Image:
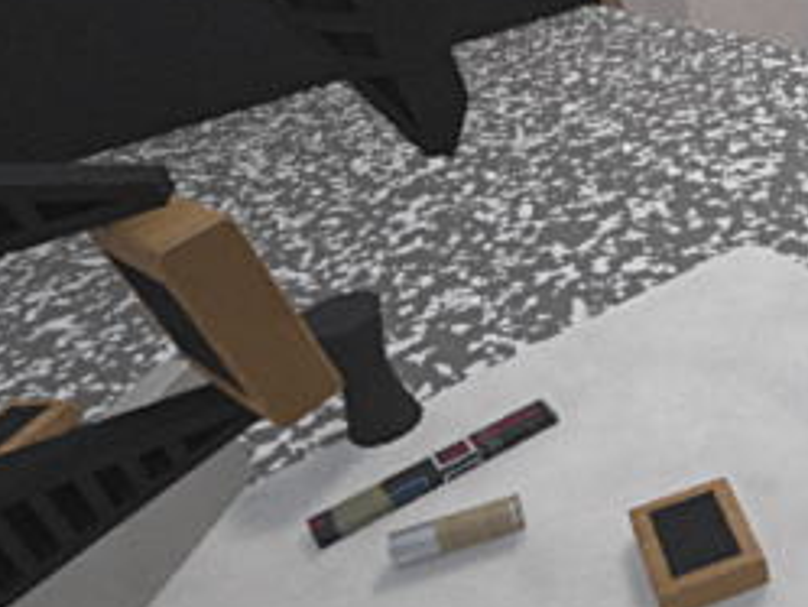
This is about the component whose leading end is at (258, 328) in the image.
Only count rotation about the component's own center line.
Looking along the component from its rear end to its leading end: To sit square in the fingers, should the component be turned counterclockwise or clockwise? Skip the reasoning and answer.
counterclockwise

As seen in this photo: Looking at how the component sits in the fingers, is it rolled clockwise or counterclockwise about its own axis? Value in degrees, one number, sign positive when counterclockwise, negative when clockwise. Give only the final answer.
6
